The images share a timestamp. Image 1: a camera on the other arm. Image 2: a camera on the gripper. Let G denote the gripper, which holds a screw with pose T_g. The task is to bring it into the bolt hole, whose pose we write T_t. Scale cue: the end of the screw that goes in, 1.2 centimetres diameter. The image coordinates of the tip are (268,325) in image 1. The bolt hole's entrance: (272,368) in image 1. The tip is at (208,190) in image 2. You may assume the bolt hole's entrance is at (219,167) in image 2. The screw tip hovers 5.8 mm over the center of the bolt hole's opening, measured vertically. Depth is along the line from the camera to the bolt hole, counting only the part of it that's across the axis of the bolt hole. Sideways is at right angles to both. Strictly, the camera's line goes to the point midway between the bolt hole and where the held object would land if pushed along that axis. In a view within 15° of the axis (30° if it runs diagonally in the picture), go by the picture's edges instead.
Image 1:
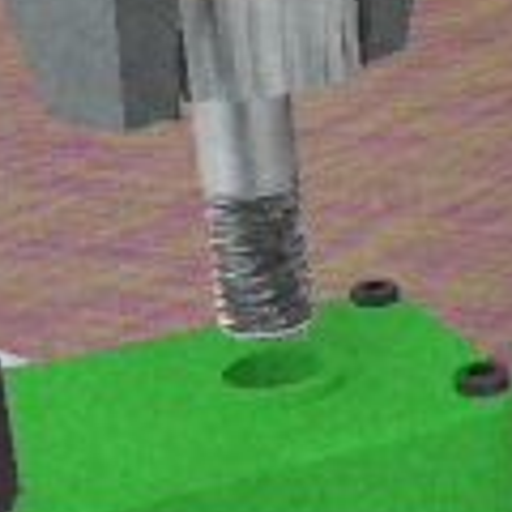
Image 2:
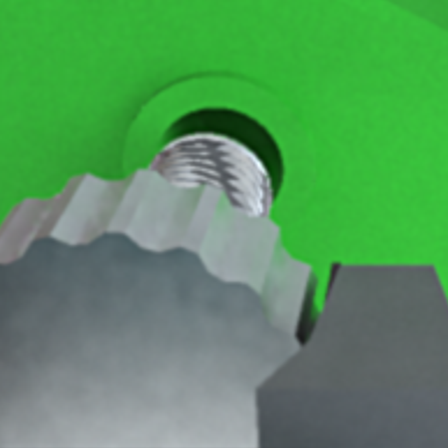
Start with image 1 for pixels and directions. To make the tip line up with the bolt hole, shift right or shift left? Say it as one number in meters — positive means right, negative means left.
0.000
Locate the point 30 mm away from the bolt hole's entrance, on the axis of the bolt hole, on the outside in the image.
(242,133)
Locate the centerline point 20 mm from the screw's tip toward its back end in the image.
(248,167)
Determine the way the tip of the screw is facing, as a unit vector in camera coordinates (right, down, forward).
[0.05, 0.94, 0.34]
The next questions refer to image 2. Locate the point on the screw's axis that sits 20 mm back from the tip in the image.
(171,282)
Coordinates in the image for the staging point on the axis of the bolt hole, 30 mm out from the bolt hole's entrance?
(164,306)
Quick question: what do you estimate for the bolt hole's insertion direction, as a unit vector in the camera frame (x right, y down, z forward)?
[0.00, -0.38, 0.93]
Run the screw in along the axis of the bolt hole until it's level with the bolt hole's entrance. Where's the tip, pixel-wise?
(217,167)
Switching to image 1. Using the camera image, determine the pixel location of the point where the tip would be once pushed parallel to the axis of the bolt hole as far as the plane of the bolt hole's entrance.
(273,368)
